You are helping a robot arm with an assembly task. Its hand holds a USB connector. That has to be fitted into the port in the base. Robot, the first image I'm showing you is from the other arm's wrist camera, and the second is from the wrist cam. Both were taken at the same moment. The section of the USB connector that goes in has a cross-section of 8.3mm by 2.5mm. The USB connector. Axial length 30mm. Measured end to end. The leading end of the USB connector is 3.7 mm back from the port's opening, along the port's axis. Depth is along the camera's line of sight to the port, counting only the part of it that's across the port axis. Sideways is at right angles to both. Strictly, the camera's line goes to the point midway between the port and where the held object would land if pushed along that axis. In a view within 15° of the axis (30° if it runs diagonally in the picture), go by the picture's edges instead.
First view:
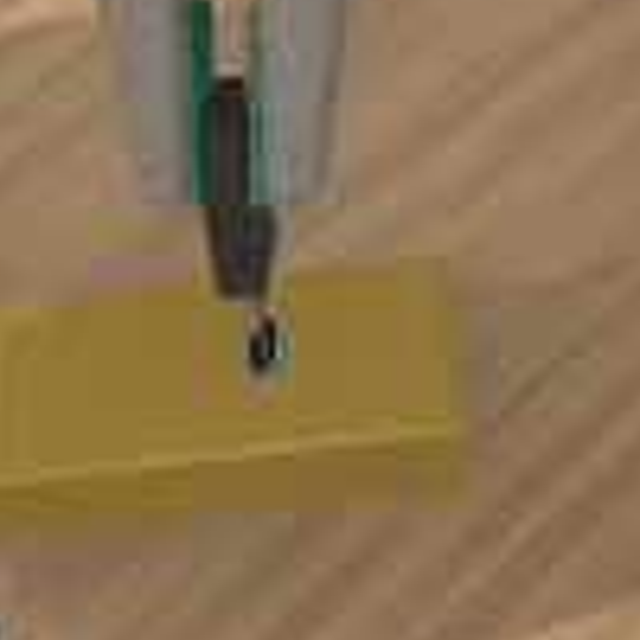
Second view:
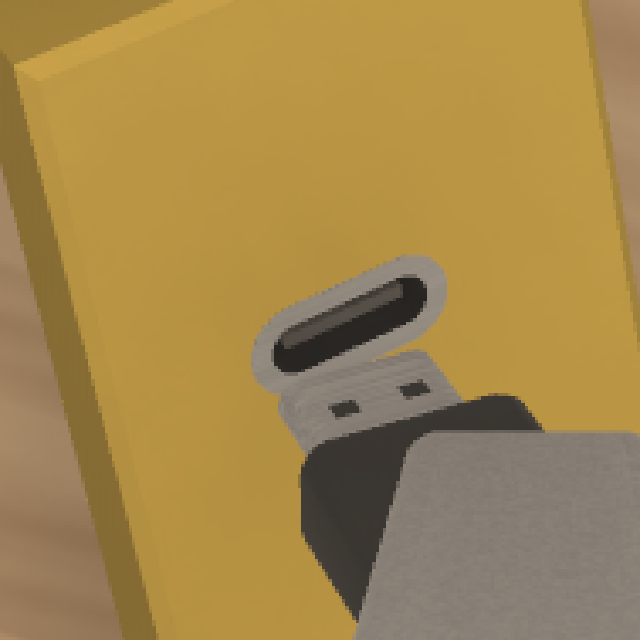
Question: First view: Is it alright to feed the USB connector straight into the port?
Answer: Not yet. Swing the USB connector's back end 3° nearer to the camera, pivoting on its tip. Roll it 9° anticlockwise, as seen from its back end. Shift the USB connector 2 mm nearer to the camera. Then guide it straight in.
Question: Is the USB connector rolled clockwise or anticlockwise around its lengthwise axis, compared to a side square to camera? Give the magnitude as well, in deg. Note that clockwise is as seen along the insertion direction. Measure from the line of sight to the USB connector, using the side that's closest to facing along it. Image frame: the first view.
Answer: Unclear from this view: probably between 27° clockwise and 3° anticlockwise. A closer look or another angle would help.
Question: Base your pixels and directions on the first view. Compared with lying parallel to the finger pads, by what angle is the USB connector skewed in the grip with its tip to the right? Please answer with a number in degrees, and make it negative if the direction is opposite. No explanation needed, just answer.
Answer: 0
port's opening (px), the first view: (263, 347)
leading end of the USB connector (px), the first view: (255, 314)
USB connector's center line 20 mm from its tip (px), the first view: (234, 175)
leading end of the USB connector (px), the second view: (354, 383)
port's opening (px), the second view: (350, 324)
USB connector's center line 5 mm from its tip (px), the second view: (393, 440)
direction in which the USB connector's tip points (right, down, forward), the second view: [-0.43, -0.32, 0.85]
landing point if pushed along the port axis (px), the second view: (323, 345)
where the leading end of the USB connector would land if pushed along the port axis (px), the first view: (258, 337)
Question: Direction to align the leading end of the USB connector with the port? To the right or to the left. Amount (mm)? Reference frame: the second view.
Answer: right, 2 mm
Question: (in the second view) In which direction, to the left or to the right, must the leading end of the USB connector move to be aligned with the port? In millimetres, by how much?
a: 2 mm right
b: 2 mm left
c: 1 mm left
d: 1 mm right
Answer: a
